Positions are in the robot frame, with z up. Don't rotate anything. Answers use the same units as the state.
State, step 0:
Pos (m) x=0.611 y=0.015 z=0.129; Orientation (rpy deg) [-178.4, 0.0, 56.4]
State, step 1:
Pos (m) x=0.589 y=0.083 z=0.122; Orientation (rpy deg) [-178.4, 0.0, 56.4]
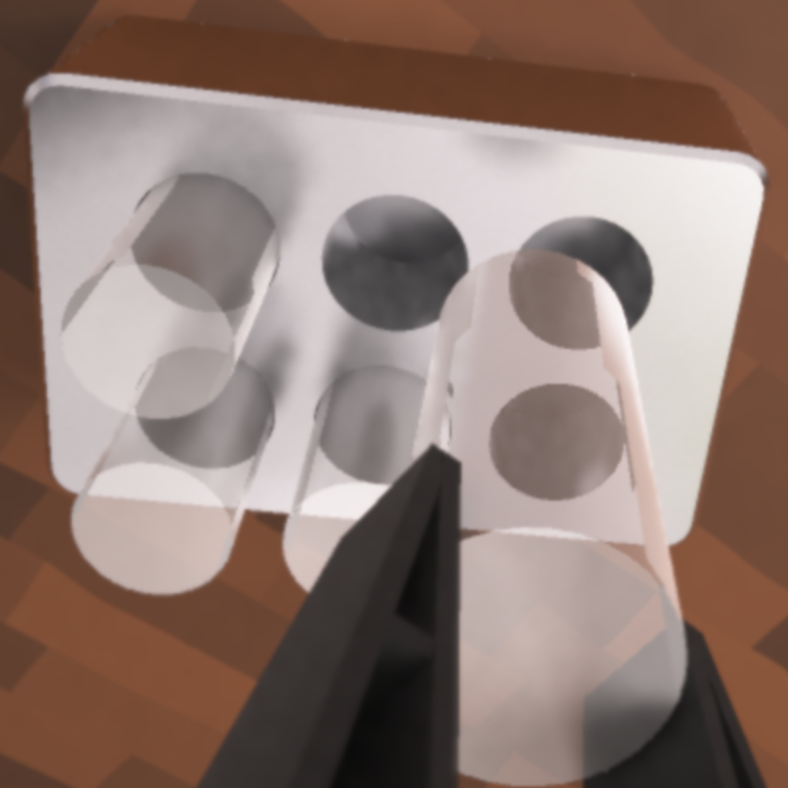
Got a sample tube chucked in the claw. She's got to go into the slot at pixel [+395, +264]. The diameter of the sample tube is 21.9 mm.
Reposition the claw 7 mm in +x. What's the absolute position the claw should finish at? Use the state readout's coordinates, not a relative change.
x=0.596 y=0.083 z=0.122
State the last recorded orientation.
[-178.4, 0.0, 56.4]
